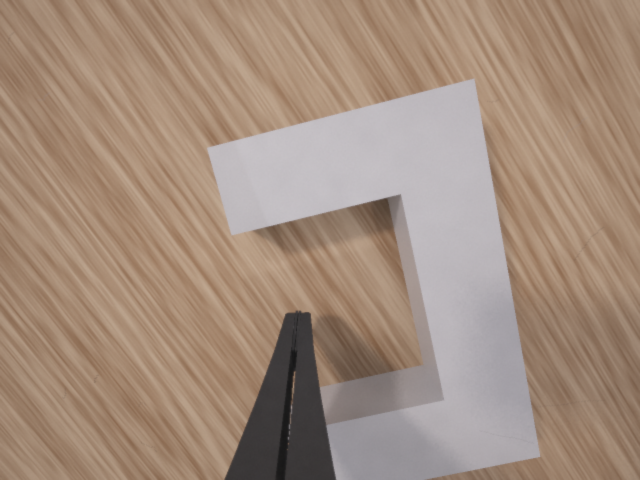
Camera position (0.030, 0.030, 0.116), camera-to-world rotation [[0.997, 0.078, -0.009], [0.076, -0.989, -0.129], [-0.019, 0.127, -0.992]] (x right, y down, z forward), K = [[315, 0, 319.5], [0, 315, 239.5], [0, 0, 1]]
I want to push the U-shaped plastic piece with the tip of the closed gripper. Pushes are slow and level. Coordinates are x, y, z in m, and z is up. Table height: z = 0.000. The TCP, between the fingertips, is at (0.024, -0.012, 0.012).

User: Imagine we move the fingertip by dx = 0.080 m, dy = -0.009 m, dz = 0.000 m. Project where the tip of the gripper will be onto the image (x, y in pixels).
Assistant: (526, 364)

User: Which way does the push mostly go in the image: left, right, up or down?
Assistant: right

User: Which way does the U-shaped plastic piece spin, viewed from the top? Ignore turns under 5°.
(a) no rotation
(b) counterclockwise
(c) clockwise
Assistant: b
